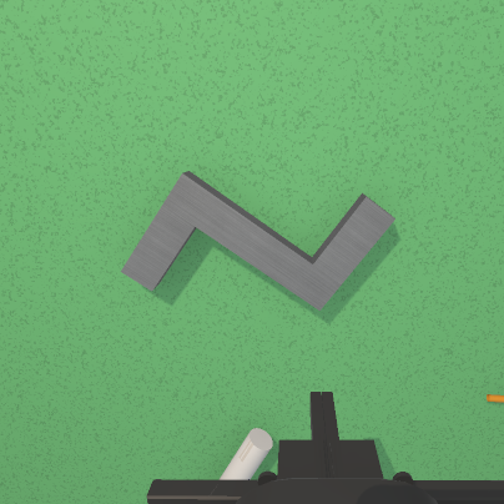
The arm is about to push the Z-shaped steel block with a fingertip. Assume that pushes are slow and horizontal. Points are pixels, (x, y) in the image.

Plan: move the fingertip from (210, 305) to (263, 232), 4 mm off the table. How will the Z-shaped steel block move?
It slides along with almost no turn.
